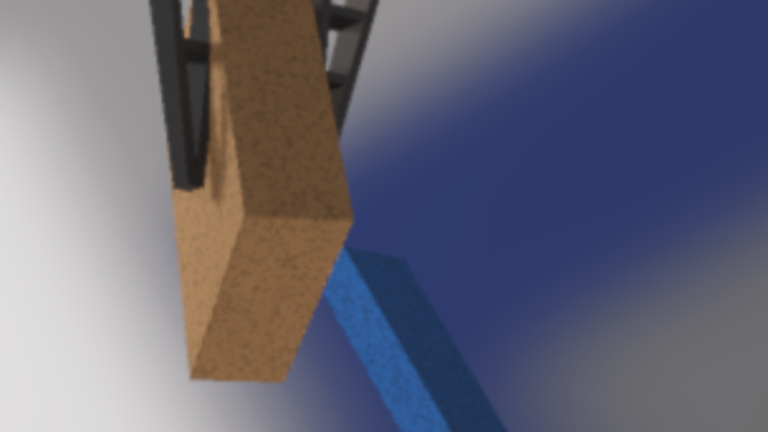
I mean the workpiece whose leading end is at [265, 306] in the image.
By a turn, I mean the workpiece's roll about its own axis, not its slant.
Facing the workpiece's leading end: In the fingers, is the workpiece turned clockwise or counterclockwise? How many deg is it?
17° counterclockwise

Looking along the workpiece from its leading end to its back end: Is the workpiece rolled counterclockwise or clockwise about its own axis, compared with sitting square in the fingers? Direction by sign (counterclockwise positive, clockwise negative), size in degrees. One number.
17

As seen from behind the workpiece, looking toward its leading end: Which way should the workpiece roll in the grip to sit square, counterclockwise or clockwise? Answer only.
counterclockwise

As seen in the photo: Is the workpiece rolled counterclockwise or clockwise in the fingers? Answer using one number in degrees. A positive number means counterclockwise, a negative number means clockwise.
17

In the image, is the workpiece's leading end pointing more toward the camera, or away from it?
toward
